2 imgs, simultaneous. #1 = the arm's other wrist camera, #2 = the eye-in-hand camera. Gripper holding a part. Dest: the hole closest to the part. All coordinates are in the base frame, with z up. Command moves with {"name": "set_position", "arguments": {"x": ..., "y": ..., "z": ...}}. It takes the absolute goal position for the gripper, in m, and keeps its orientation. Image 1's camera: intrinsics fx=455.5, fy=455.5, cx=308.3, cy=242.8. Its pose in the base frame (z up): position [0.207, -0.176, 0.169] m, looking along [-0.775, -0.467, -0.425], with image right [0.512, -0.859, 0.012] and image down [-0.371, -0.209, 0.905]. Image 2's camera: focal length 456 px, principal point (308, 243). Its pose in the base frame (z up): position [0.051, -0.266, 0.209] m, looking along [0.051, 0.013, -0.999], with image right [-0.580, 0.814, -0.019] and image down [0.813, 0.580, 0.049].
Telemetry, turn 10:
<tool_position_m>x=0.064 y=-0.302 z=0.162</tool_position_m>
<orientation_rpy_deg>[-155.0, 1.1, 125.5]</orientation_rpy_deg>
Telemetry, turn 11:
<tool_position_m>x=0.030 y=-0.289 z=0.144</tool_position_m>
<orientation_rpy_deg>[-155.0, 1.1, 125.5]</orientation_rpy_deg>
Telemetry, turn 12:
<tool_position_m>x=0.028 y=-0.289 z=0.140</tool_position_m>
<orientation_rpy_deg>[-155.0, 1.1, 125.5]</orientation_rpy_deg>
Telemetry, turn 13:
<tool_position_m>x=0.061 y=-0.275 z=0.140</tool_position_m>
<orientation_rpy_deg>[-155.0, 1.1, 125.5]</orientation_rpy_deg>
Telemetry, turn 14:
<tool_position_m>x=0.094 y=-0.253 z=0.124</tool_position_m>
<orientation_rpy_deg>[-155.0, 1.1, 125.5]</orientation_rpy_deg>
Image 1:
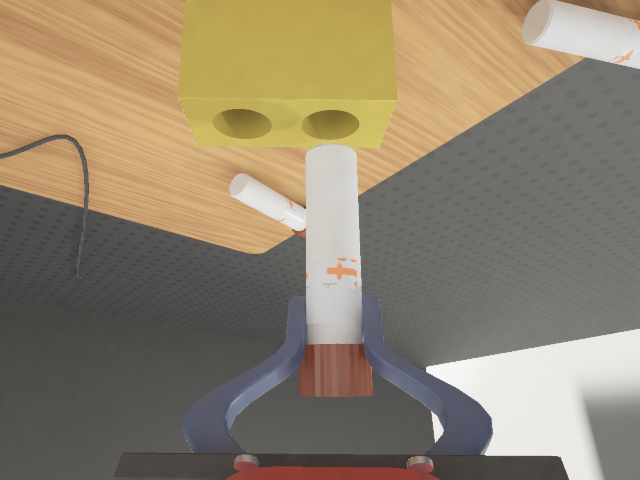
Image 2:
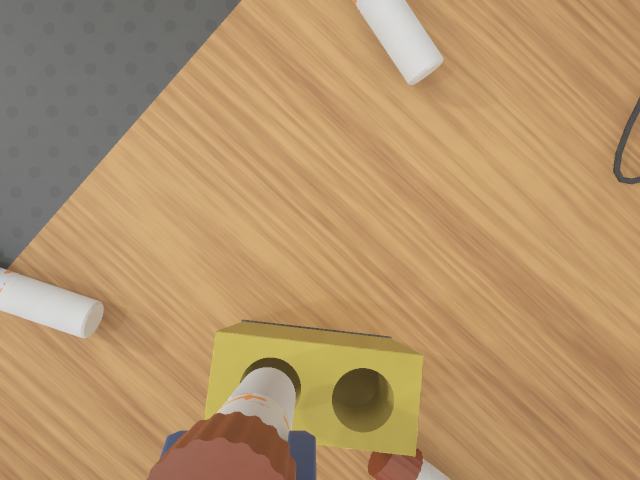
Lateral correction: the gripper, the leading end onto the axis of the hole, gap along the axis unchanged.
{"name": "set_position", "arguments": {"x": 0.094, "y": -0.253, "z": 0.124}}
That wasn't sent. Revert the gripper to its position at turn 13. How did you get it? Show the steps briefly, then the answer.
Now at x=0.094 y=-0.253 z=0.124
Move by x=-0.033 y=-0.022 z=0.016
x: 0.094 - 0.033 = 0.061
y: -0.253 - 0.022 = -0.275
z: 0.124 + 0.016 = 0.140
Final answer: {"name": "set_position", "arguments": {"x": 0.061, "y": -0.275, "z": 0.140}}
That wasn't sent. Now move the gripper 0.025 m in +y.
{"name": "set_position", "arguments": {"x": 0.094, "y": -0.228, "z": 0.124}}
